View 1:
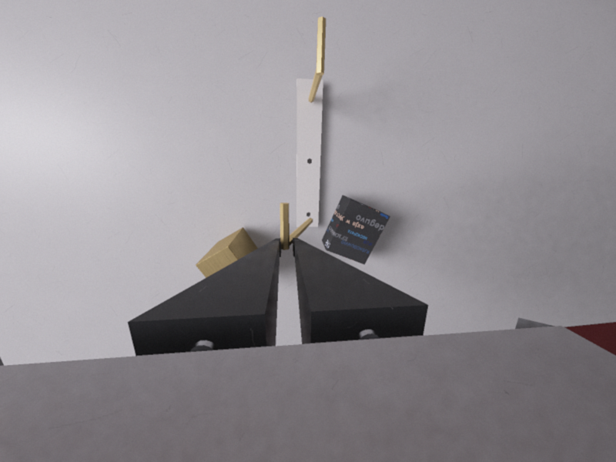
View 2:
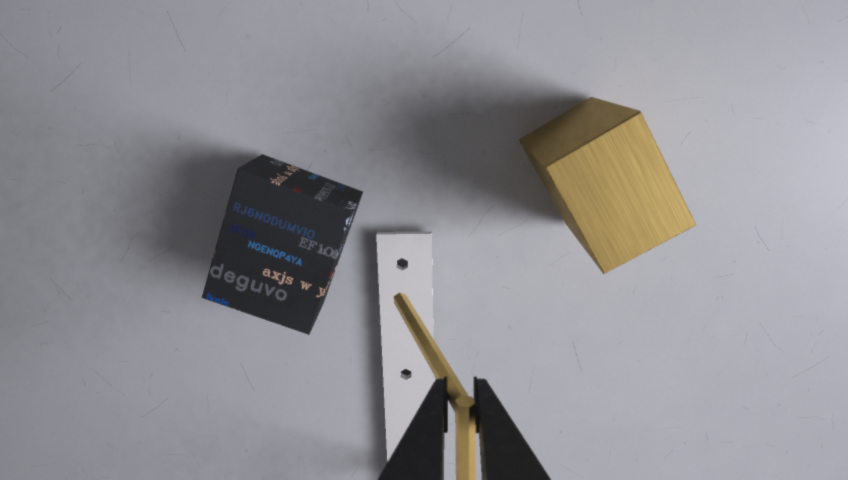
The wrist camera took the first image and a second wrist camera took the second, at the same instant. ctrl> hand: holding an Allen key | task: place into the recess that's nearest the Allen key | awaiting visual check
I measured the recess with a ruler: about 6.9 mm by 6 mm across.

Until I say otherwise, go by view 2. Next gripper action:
Tilt the Allen key's back end 17° left, pivoting on its tip. Move the Allen key 1.3 mm left and 1.8 mm towards the camera. Then guide it straight in.
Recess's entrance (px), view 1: [308, 214]
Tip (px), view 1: [310, 220]
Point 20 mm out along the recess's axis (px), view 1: [310, 218]
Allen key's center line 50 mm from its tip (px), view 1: [298, 232]
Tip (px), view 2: [399, 298]
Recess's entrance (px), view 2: [402, 264]
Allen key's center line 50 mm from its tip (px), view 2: [432, 354]
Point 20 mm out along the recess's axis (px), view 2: [399, 279]
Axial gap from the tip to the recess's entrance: 37.4 mm
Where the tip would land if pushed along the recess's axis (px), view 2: [404, 268]
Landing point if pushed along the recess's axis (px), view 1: [307, 213]

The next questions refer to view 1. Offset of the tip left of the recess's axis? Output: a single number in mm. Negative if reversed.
0.9

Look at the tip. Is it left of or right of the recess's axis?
Left
